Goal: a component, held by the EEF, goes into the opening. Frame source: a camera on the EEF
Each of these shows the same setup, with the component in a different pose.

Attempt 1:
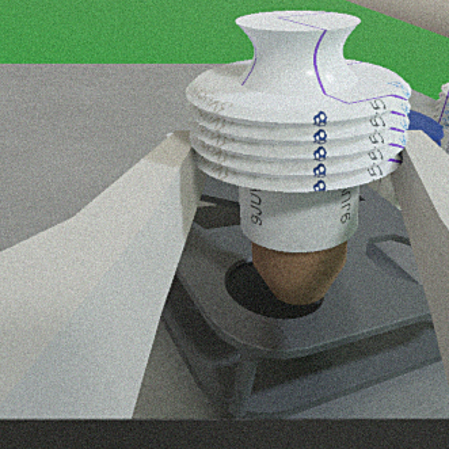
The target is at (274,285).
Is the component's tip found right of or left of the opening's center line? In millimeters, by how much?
7.6 mm right
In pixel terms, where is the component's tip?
(299,288)

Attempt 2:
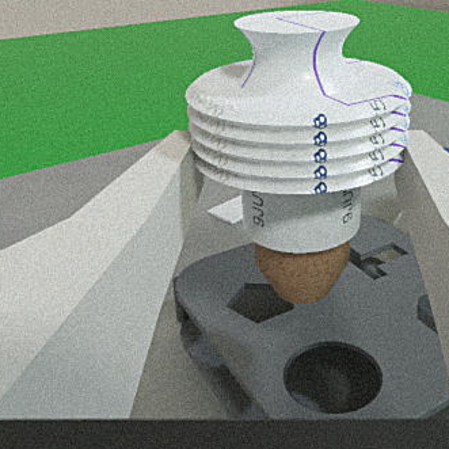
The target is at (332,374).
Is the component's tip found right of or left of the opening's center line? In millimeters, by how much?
9.4 mm left
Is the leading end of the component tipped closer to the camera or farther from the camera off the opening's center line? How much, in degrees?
1° farther
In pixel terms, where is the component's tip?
(303,287)

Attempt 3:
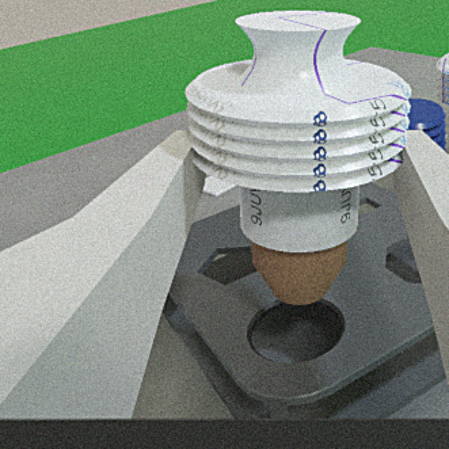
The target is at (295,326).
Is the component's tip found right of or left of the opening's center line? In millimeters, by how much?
2.8 mm right
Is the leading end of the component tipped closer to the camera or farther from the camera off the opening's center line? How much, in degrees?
2° closer
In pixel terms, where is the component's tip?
(299,288)

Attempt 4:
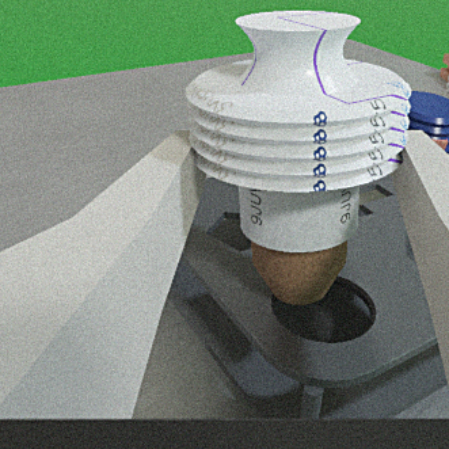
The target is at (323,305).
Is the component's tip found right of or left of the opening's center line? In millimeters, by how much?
7.9 mm left
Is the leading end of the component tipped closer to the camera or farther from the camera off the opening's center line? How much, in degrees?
2° closer
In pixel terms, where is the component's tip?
(299,288)

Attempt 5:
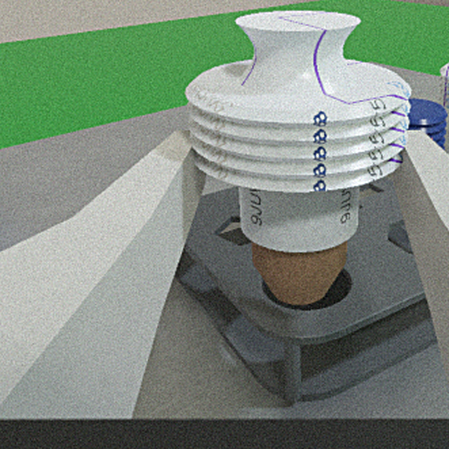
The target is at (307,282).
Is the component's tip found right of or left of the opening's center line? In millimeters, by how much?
2.4 mm left
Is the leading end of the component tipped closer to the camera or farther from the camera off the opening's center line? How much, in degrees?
0°
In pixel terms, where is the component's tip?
(299,288)
